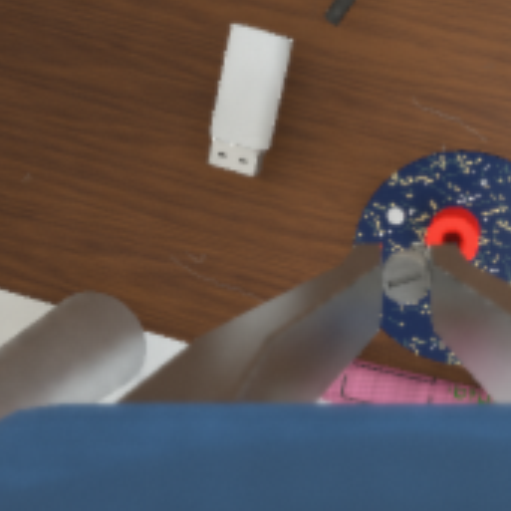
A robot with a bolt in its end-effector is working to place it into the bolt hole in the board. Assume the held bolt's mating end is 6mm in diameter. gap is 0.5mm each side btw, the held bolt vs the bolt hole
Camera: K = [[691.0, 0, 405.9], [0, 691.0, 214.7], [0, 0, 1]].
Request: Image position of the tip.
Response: (420, 252)

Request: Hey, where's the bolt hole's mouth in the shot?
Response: (451, 242)

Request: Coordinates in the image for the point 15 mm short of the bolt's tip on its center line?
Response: (411, 267)

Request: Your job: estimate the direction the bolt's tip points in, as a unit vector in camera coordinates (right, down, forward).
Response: [0.16, -0.19, 0.97]

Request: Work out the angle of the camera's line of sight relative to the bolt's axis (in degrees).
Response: 16

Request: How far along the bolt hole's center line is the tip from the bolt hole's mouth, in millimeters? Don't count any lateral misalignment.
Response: Unclear from nearly end-on: about 27 to 50 mm. A side view would help.

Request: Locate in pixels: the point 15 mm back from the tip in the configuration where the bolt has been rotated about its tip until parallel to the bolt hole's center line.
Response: (412, 268)

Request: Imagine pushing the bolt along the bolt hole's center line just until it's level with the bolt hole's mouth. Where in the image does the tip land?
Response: (436, 215)

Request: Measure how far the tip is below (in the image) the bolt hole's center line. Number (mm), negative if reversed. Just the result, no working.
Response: -8.5

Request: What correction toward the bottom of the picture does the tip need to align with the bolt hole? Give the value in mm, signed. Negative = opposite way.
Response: 8.5

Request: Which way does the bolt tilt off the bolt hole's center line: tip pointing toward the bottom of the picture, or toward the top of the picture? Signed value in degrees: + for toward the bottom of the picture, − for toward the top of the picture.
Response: 1

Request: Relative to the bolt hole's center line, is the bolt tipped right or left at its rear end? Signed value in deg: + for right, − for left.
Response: -1
